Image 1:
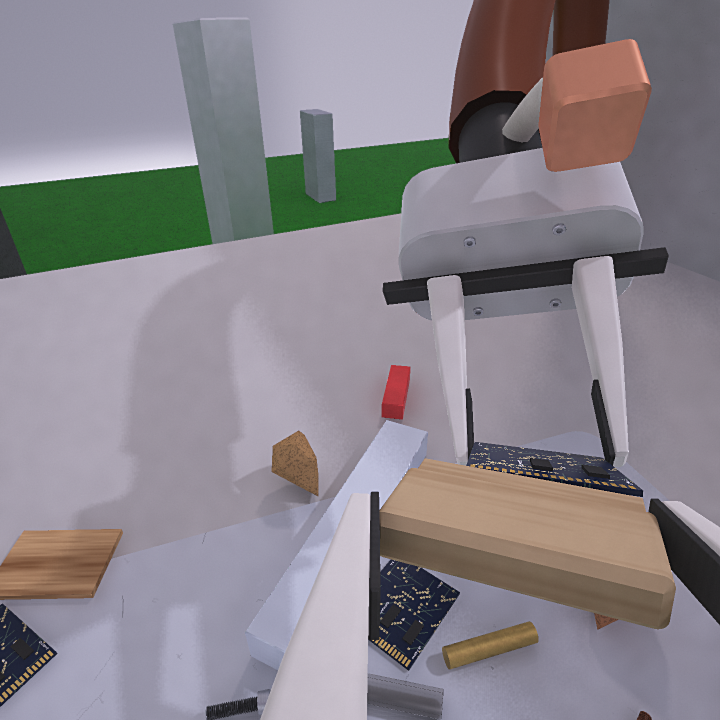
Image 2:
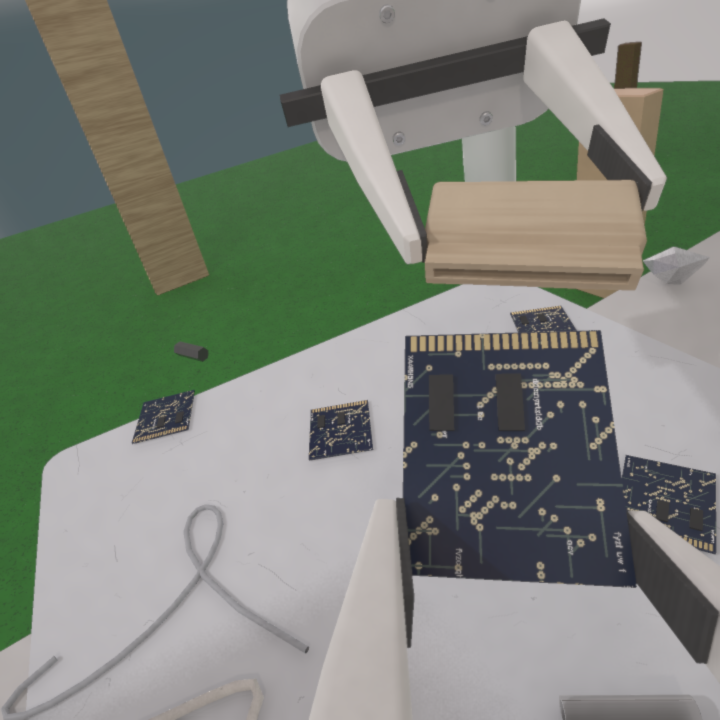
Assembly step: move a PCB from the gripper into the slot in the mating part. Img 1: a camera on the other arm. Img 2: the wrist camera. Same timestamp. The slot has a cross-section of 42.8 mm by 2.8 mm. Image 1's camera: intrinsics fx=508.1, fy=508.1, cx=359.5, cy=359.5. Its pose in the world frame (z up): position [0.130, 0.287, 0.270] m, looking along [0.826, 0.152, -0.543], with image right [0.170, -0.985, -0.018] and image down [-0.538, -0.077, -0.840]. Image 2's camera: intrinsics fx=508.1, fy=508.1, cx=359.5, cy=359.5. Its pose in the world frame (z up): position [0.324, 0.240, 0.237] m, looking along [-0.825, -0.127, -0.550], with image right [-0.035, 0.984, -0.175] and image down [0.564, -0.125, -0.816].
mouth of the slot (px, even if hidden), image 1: (523, 490)
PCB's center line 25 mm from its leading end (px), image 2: (506, 446)
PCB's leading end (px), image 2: (499, 334)
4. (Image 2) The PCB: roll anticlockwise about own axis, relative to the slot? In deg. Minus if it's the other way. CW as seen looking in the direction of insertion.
-1
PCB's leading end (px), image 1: (550, 481)
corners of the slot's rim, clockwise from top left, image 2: (433, 268), (631, 274), (628, 284), (433, 277)
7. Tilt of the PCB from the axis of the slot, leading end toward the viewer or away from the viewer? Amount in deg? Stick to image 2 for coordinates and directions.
15 deg toward
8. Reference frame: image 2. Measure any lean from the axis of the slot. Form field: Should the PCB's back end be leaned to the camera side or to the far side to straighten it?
The back end should be leaned 15° to the camera side.
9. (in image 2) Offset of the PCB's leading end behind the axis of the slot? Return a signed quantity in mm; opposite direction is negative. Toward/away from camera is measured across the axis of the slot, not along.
3.3
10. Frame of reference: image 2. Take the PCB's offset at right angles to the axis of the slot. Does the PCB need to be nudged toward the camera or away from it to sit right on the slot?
Toward it
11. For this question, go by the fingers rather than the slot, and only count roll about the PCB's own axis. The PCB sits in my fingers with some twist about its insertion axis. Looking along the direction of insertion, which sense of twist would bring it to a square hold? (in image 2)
Clockwise
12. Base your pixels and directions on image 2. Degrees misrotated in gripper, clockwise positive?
-10°
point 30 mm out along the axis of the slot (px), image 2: (525, 384)
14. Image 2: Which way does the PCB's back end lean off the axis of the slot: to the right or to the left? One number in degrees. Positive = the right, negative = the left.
6
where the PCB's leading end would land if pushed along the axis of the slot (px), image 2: (502, 286)
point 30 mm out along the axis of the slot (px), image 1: (534, 441)
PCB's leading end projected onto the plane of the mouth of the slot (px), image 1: (547, 509)
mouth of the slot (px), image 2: (527, 276)
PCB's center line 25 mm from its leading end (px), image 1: (542, 464)
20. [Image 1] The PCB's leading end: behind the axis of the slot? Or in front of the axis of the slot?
behind
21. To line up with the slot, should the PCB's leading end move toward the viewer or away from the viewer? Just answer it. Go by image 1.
toward
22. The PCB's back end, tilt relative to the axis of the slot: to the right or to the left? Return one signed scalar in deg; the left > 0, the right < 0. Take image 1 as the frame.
6
